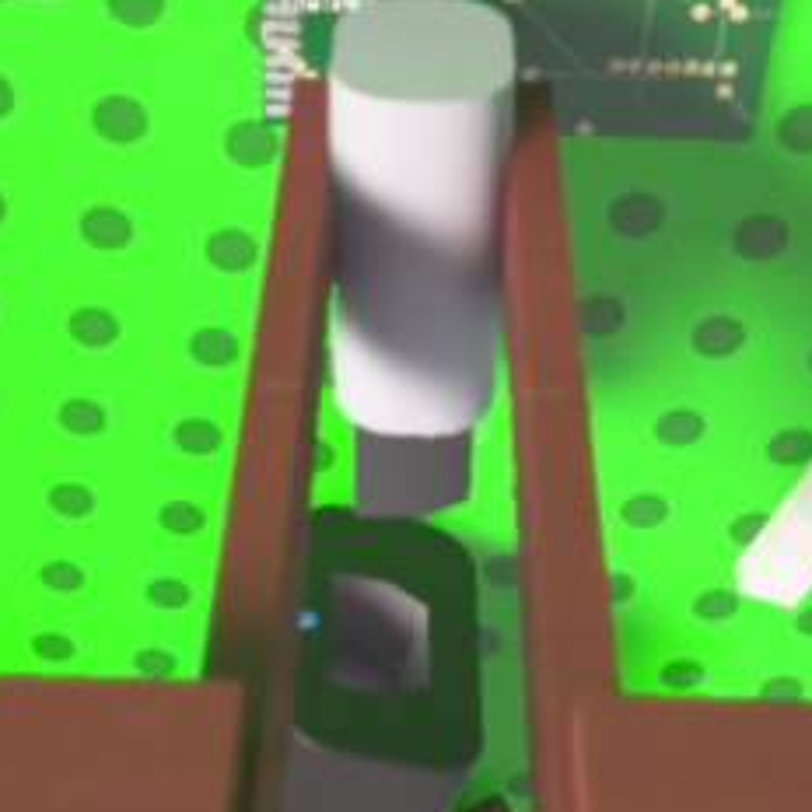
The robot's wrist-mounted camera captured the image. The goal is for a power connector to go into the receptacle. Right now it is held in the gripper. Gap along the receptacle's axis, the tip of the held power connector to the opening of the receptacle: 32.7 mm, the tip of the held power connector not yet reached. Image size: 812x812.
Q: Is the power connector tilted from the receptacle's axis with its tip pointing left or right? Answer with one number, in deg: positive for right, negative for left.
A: 15
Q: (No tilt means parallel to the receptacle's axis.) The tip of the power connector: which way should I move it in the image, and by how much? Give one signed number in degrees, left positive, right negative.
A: 15°
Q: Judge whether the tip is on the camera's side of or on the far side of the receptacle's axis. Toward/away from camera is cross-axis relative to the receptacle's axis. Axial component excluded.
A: camera's side
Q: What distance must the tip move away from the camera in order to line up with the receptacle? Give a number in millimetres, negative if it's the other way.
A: 6
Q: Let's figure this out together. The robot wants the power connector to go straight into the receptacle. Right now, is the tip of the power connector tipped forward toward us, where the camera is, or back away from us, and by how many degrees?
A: Back away from us, 6 degrees.
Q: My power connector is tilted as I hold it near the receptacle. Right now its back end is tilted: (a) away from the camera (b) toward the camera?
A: b
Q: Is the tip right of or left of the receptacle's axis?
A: left
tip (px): [414, 461]
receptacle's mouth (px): [379, 635]
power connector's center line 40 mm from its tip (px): [420, 140]
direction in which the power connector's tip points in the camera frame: [0.01, 0.81, 0.59]
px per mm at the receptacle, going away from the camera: 6.2
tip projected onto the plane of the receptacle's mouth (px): [335, 658]
